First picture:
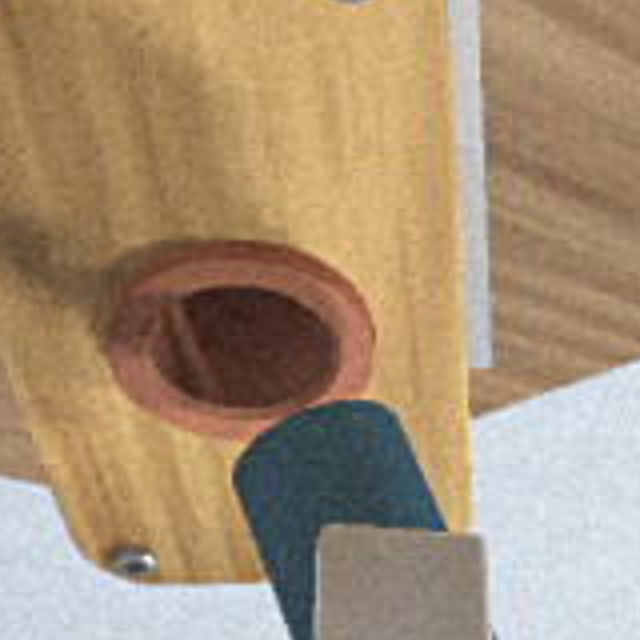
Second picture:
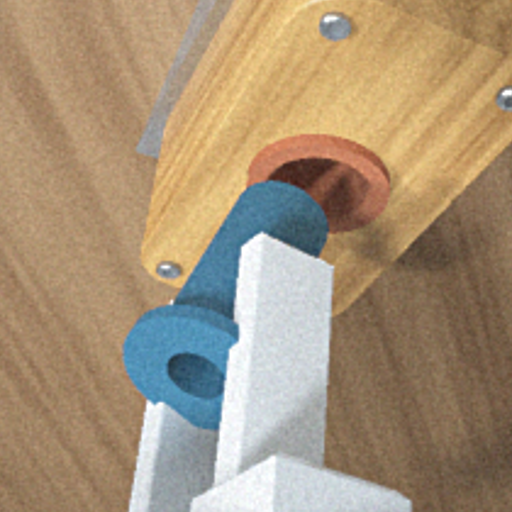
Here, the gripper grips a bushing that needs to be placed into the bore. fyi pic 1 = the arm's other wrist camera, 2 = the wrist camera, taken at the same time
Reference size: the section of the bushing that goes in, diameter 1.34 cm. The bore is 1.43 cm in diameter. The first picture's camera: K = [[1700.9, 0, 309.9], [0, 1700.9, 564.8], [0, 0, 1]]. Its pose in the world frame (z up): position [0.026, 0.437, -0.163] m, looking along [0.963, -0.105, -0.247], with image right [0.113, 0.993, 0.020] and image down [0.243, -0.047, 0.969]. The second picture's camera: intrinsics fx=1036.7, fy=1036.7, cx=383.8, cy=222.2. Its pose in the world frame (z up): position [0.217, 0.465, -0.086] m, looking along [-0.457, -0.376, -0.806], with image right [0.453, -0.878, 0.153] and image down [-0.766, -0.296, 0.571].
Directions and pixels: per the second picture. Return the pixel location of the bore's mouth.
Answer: (318, 192)
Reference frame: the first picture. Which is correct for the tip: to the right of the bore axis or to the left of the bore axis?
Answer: right
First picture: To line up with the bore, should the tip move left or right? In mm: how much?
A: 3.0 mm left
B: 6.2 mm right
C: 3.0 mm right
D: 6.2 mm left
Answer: D
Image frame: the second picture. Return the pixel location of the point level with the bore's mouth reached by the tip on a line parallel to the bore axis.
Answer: (286, 172)
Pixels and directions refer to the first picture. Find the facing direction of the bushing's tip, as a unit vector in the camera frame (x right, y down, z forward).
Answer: [-0.33, -0.82, 0.47]
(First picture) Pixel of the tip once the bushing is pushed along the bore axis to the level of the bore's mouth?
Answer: (319, 368)
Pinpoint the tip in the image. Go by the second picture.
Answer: (281, 221)
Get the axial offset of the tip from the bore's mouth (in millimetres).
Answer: 8.7
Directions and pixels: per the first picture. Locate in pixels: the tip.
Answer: (317, 456)
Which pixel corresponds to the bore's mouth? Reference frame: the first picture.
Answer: (240, 356)
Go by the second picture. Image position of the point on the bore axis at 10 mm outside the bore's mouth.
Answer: (314, 248)
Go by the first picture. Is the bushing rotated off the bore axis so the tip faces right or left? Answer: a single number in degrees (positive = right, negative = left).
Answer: -20.4
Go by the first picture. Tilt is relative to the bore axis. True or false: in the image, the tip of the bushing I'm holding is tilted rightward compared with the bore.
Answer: False
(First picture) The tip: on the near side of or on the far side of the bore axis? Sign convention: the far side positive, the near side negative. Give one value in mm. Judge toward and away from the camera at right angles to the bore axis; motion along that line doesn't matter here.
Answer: 1.0
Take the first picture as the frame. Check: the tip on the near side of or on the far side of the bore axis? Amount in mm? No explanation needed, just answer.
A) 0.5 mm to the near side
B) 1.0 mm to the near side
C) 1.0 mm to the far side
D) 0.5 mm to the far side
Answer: C
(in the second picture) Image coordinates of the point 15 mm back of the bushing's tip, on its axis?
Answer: (242, 292)
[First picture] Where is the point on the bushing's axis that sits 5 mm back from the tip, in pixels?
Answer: (339, 510)
